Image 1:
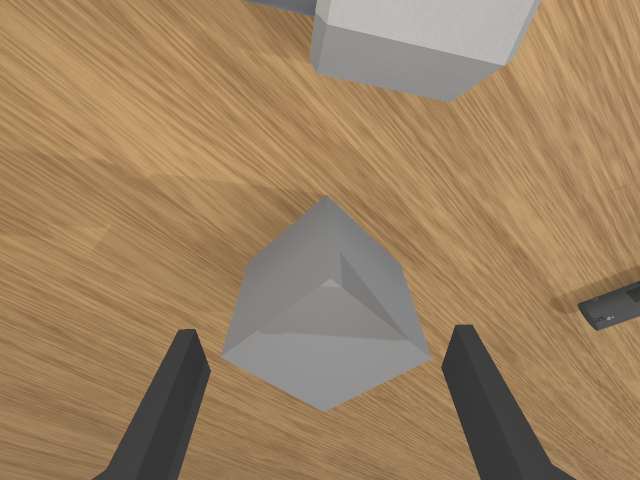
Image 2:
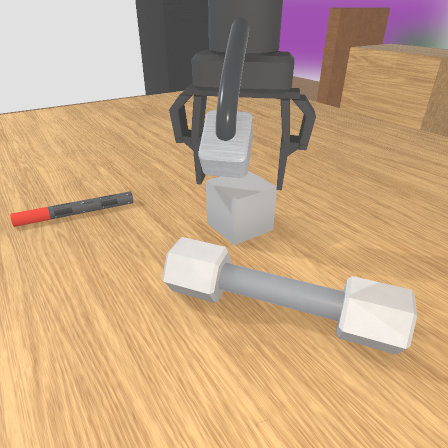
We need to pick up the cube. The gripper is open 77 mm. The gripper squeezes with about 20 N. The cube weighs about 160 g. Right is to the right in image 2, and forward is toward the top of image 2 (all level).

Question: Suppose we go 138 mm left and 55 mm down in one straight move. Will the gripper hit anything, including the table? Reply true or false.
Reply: true
